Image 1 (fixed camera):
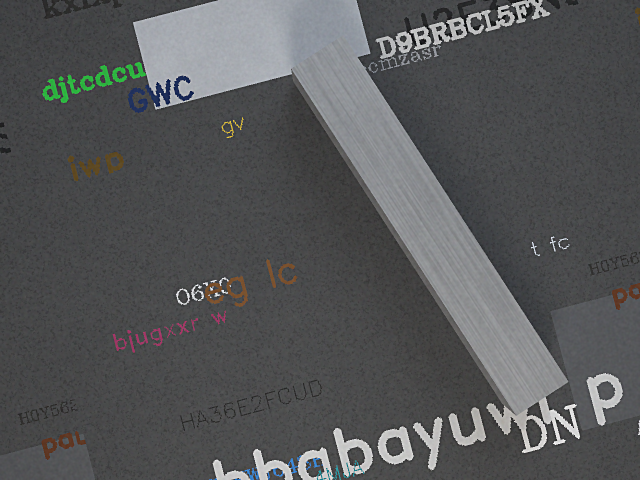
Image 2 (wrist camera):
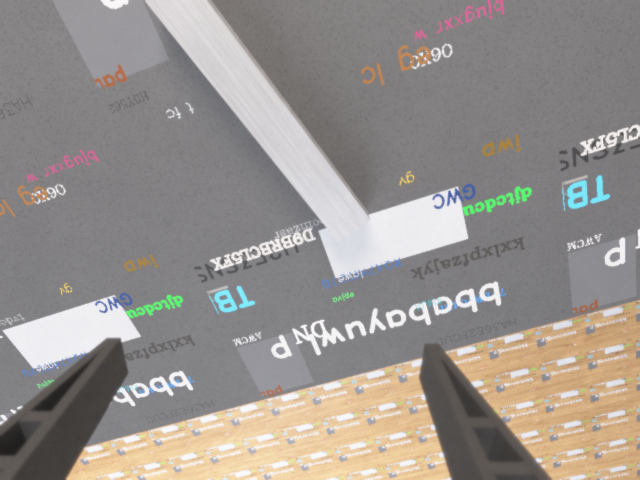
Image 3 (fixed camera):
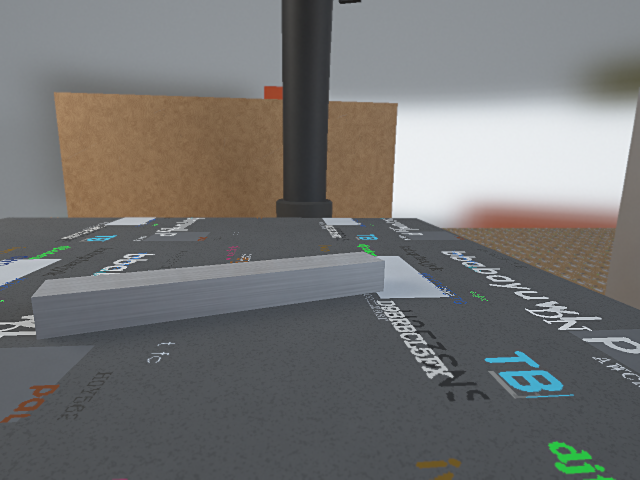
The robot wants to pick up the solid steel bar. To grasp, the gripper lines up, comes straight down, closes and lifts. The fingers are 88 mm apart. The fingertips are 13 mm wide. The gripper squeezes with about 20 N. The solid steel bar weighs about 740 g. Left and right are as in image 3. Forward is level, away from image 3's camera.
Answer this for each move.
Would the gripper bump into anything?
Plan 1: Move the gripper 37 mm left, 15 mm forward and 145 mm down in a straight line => No
